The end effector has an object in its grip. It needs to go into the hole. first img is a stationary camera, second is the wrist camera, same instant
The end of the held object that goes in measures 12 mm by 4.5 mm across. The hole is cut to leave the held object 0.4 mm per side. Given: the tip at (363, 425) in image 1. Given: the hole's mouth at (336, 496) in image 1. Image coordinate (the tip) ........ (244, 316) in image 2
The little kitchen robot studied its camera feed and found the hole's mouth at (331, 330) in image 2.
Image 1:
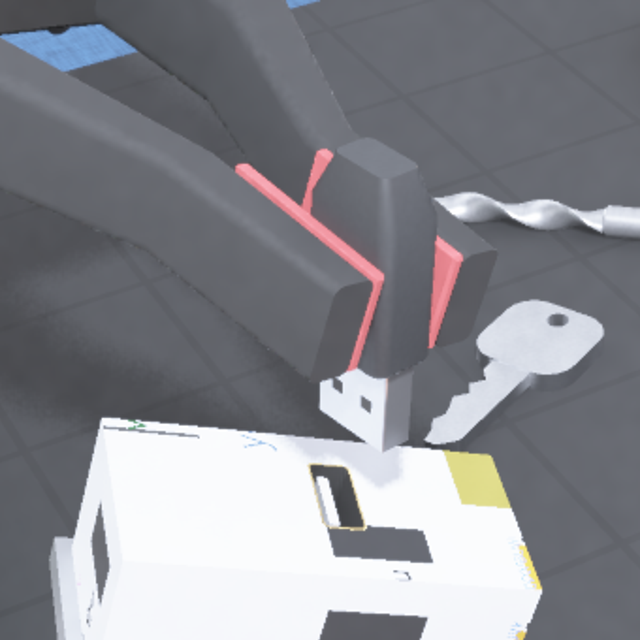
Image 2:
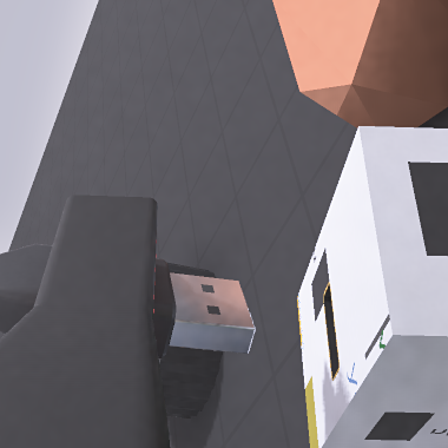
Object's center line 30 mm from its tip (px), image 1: (373, 217)
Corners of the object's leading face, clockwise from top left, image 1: (318, 409), (345, 396), (409, 440), (382, 454)
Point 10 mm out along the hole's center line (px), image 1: (355, 434)
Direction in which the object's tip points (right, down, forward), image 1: [-0.09, 0.80, 0.60]
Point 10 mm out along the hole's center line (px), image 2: (263, 328)
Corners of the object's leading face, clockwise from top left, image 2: (239, 280), (256, 328), (248, 354), (232, 304)
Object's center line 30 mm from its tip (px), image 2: (42, 293)
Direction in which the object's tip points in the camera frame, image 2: [0.97, 0.16, 0.19]
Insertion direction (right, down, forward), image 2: [1.00, 0.03, 0.02]
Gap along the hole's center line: 12.8 mm
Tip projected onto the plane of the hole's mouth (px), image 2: (329, 318)
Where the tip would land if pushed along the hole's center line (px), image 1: (338, 505)

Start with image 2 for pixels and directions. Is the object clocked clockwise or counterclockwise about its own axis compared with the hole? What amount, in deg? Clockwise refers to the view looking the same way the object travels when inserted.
Counterclockwise, 31 degrees

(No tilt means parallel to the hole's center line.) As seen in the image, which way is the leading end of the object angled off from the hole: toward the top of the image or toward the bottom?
bottom

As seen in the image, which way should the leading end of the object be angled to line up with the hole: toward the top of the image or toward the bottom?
top

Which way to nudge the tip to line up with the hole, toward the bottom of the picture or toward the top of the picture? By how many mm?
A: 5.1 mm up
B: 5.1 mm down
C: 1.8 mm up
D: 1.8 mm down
D

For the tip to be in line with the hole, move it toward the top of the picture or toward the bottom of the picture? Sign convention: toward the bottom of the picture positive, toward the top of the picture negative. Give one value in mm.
1.8

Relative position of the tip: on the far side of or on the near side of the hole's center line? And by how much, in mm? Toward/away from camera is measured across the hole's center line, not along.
Far side, 0.6 mm

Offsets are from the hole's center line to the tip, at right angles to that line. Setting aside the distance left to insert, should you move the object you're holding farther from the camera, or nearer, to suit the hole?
Nearer

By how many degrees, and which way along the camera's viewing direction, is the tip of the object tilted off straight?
12° away from the camera

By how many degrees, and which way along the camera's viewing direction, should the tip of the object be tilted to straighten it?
12° toward the camera

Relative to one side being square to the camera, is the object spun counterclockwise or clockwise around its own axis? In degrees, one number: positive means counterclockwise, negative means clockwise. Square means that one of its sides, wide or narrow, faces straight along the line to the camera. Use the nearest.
-35

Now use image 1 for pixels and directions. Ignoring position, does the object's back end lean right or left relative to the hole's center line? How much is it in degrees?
Left, 12 degrees

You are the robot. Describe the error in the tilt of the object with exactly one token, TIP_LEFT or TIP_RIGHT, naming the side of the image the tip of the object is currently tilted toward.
TIP_RIGHT
